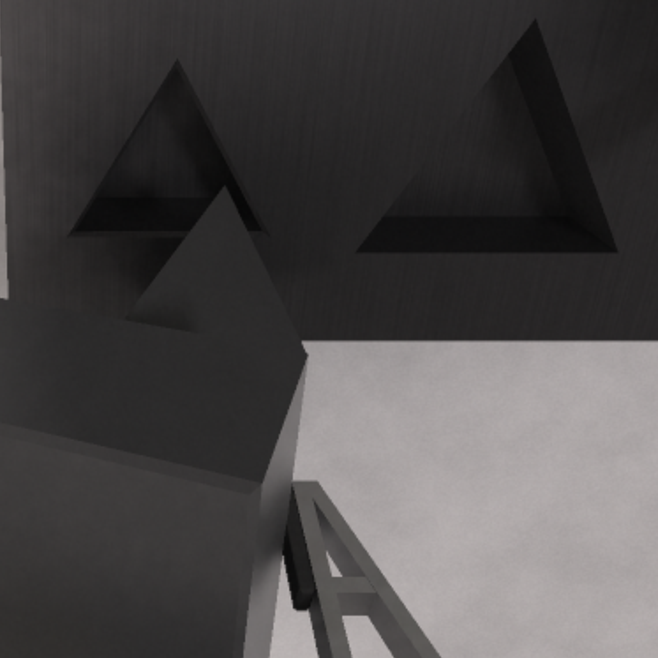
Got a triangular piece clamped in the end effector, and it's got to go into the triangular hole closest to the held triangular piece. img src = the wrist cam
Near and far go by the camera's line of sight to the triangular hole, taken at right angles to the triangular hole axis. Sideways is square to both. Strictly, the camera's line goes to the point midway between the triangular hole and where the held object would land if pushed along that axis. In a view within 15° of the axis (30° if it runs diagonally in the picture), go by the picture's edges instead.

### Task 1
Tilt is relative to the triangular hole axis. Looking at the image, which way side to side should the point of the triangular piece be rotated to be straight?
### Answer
Left
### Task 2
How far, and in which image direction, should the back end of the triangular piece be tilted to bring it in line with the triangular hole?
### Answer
21° to the right
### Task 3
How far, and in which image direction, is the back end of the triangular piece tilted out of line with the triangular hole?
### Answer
21° to the left
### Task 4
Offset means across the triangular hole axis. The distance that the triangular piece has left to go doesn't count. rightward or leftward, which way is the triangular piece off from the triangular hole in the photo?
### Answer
rightward
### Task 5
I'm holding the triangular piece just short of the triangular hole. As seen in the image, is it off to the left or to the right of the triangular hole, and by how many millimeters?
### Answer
To the right, 2.3 mm
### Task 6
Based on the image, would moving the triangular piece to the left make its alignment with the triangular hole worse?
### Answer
No
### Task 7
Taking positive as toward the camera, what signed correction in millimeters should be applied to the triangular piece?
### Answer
+20.0 mm
